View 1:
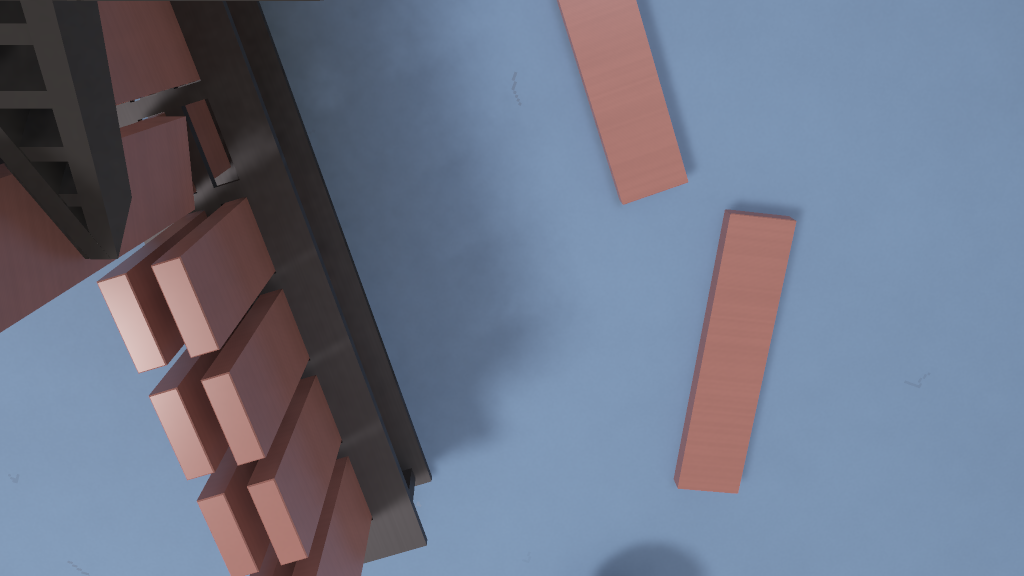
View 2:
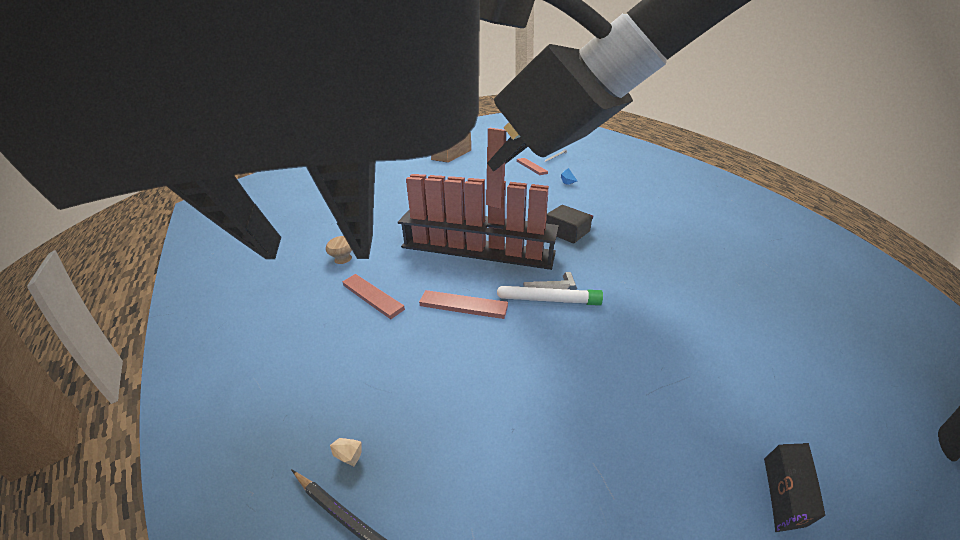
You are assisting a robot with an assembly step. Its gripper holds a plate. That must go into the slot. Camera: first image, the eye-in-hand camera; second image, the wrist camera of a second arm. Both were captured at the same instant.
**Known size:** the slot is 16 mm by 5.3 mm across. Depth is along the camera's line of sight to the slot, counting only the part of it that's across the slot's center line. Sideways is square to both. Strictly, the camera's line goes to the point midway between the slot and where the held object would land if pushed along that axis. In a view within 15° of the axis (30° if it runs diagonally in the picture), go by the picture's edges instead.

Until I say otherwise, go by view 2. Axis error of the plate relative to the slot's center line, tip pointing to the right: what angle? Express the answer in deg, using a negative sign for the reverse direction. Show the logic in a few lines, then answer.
Tip at (494, 206)
50 mm back along its center line: (496, 152)
If it were straight, that would be at (494, 153)
The difference has a component of 1.8 px to the right
At about 1.19 px/mm, that's 1.8 / 1.19 = 1.5 mm
Its rear end leans asin(1.5 / 50) = 2° that way, so its tip points to the left
Answer: -2
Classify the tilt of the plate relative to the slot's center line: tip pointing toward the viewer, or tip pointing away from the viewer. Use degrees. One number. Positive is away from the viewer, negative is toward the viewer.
-2
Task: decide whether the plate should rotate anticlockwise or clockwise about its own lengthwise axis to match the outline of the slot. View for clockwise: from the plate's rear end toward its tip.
anticlockwise
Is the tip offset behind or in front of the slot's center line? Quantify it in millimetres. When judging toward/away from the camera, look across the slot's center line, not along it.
0.0 mm
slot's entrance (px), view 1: (210, 143)
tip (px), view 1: (176, 163)
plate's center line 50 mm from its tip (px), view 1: (22, 234)
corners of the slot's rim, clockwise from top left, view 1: (181, 106), (207, 98), (239, 180), (213, 188)
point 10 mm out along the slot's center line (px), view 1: (195, 152)
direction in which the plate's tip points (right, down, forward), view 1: [0.00, -0.29, 0.96]
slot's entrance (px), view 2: (494, 226)
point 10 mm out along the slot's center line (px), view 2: (494, 217)
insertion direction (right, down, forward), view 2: [0.02, 0.81, 0.58]
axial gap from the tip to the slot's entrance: 21.5 mm
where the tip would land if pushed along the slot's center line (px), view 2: (494, 226)
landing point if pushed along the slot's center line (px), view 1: (210, 144)
